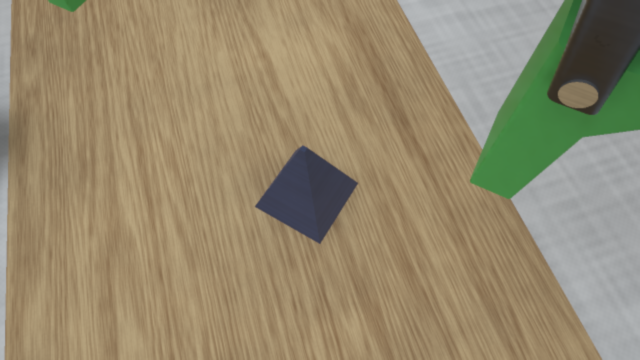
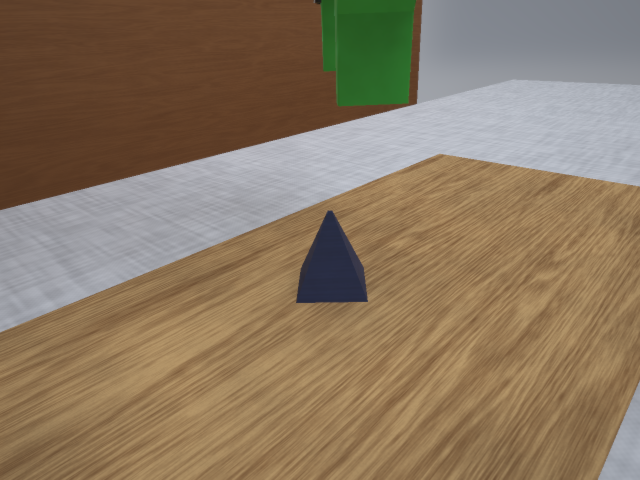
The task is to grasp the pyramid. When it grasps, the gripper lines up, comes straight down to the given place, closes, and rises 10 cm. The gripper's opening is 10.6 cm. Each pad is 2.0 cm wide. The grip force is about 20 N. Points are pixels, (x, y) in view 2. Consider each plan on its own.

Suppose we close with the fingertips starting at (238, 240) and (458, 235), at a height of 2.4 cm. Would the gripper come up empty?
No.

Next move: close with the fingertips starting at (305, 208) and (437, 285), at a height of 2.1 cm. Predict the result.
It slips out as the fingers close.

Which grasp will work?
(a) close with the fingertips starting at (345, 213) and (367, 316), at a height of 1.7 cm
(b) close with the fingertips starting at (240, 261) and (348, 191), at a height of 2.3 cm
(a)

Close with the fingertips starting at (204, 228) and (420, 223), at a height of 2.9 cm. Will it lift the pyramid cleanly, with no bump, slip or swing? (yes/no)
yes

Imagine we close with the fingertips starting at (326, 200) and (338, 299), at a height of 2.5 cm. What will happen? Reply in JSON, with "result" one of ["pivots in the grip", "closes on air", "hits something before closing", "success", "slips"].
{"result": "success"}

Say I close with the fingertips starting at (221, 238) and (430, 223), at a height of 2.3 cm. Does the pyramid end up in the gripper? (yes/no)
yes

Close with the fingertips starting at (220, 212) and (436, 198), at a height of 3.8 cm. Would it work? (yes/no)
no

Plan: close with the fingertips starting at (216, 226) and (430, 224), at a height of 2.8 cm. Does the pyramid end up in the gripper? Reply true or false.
true
